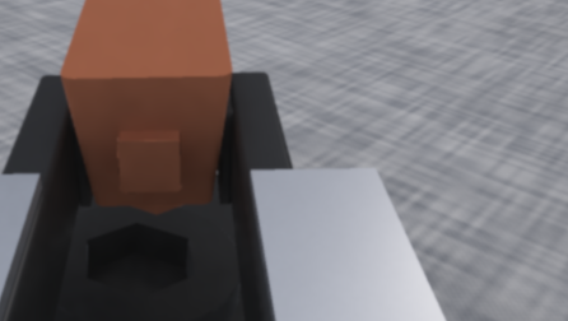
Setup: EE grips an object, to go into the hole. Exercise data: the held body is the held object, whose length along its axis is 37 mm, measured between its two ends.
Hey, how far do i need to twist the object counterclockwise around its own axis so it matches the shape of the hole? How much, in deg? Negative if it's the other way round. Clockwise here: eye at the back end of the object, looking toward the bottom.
5
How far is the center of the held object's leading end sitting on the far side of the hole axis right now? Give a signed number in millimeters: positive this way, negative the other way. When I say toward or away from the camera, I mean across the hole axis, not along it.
-0.3
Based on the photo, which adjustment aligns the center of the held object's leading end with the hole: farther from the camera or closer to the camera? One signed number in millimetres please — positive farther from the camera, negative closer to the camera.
0.3
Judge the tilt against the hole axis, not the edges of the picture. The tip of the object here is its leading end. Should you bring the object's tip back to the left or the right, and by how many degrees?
The left, 4°
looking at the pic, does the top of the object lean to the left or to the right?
left
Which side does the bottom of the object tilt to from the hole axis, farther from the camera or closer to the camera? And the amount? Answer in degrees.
3° farther
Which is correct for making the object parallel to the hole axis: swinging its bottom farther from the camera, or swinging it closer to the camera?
Closer
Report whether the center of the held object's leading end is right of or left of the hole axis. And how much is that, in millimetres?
3.3 mm right
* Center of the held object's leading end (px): (157, 186)
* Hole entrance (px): (139, 257)
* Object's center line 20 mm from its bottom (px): (154, 102)
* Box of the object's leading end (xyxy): [116, 162, 198, 213]
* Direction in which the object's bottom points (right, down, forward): [0.01, 0.87, 0.50]
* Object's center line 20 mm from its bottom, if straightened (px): (161, 100)
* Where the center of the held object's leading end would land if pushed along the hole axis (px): (154, 258)
